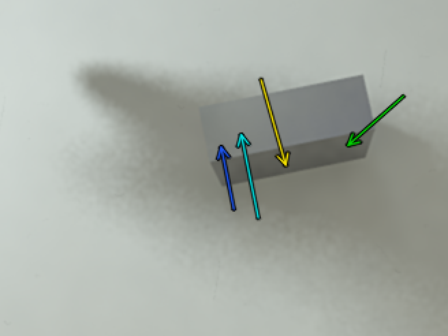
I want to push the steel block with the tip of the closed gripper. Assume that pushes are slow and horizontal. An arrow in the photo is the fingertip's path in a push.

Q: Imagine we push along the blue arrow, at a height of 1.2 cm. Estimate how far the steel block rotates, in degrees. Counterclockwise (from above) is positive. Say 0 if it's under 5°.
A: -26
